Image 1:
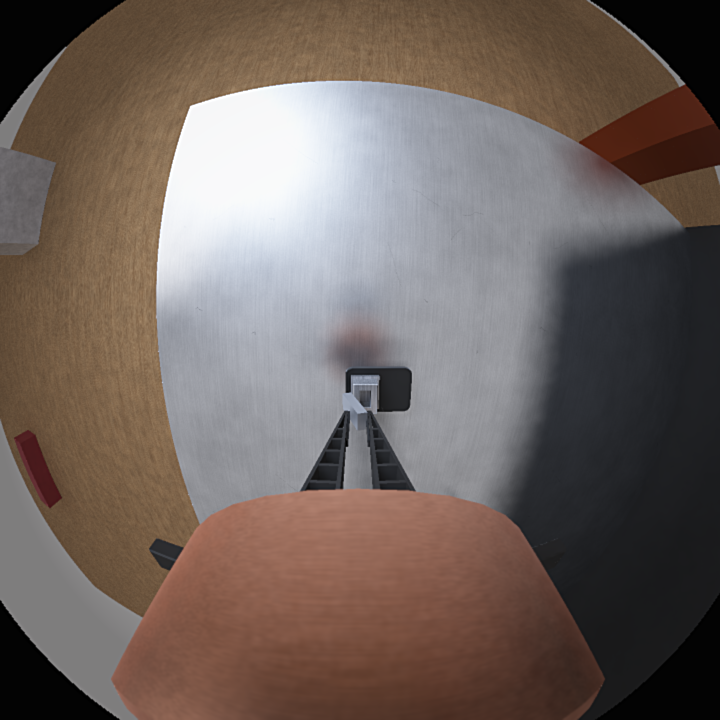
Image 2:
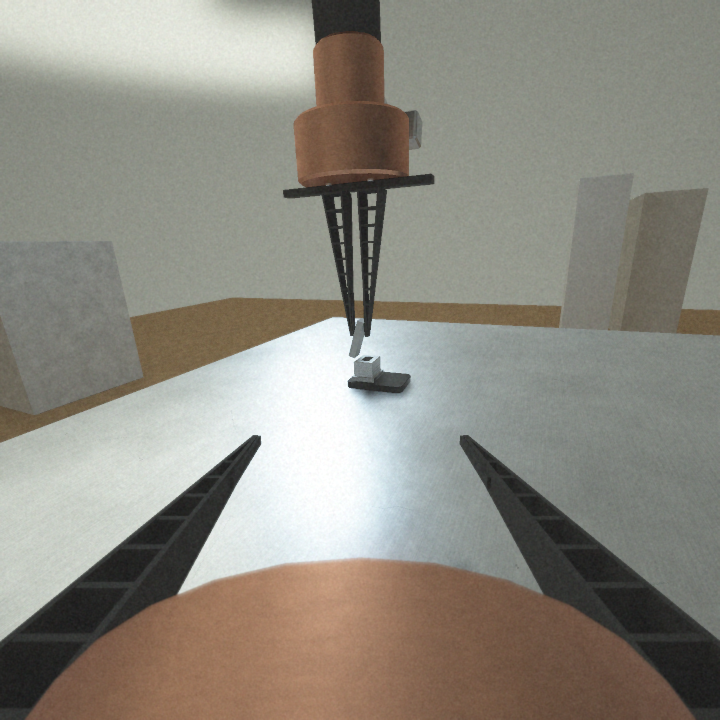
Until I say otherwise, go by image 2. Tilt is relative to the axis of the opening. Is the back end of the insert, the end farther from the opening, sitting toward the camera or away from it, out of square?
Toward the camera
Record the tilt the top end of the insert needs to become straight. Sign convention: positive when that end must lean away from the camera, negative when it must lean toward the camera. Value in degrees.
8°
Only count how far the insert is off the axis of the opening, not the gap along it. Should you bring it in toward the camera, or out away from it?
In toward the camera
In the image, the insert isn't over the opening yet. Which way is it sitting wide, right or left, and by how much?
Left, 11.9 mm
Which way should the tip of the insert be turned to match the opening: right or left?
Right
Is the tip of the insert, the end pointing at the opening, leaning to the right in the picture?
No
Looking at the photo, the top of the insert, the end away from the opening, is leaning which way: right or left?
right
